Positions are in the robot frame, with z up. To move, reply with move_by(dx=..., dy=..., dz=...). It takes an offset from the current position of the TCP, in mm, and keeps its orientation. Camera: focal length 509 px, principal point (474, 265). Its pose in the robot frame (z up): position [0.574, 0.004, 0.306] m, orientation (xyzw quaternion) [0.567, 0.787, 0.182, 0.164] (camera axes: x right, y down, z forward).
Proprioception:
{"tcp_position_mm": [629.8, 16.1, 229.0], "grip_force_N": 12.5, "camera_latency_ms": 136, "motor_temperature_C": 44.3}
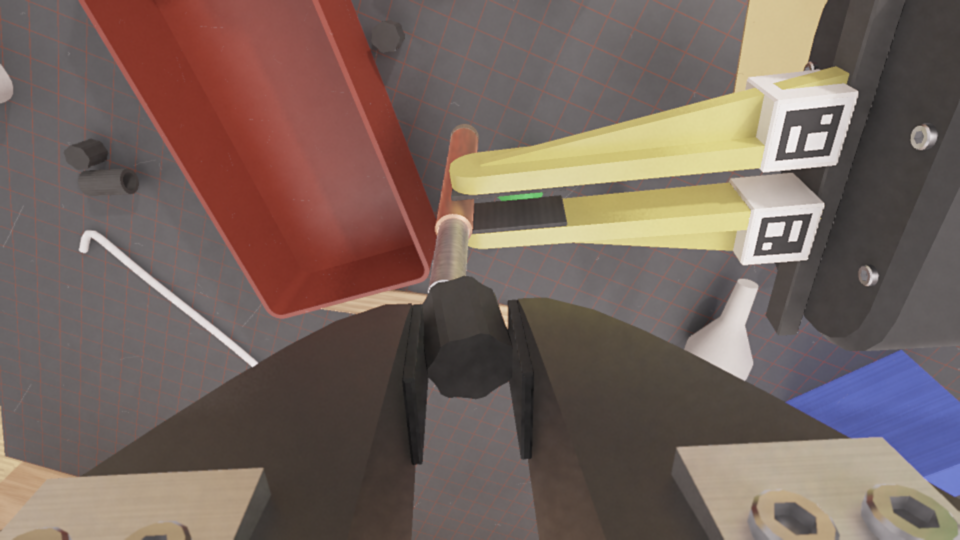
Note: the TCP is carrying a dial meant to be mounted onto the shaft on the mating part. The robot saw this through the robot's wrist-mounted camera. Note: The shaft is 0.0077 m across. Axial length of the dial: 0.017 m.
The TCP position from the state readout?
[629.8, 16.1, 229.0]
